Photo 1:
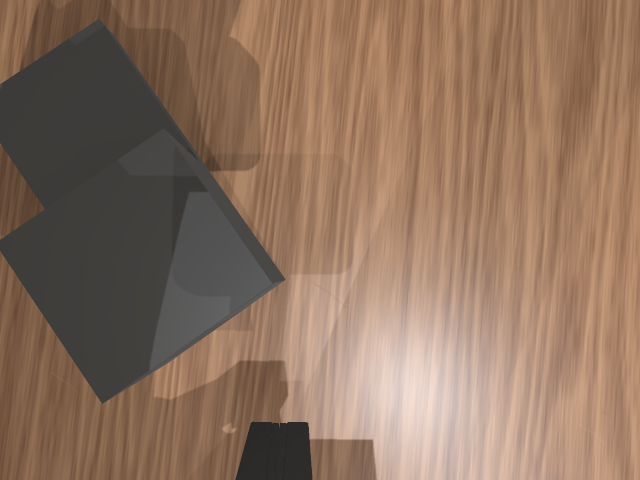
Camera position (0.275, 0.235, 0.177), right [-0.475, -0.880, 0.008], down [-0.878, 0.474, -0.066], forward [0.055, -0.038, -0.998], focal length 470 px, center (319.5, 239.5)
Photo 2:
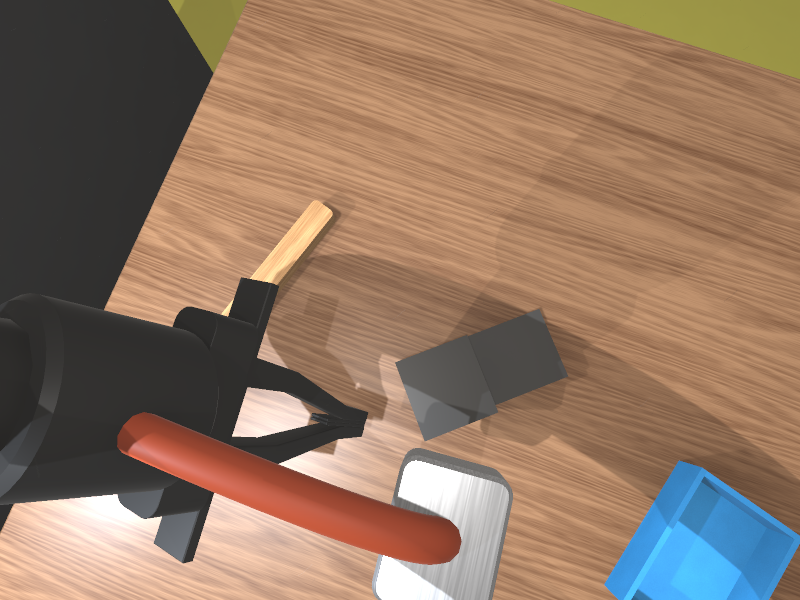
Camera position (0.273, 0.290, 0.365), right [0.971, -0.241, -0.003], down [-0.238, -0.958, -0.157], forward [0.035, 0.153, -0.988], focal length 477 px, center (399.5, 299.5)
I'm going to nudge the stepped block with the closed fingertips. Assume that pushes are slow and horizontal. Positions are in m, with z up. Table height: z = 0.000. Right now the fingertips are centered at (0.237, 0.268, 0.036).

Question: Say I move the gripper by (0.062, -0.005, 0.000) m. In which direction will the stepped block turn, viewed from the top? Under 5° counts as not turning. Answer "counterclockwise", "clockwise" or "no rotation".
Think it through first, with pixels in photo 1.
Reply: The push goes from (280, 438) to (197, 242).
In photo 1, it goes mostly up.
The center of mass is at (146, 228). Projected to the push's height, it's at (129, 224).
The push's line passes right of the center of mass.
Pushing up, right of the center of mass, turns it counterclockwise.
Answer: counterclockwise

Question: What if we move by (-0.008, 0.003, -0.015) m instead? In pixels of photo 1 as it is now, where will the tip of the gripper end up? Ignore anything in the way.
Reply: (287, 448)

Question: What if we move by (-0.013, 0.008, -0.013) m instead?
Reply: (279, 475)

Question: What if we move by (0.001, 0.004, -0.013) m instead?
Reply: (269, 425)

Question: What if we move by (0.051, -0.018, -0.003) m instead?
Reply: (253, 255)
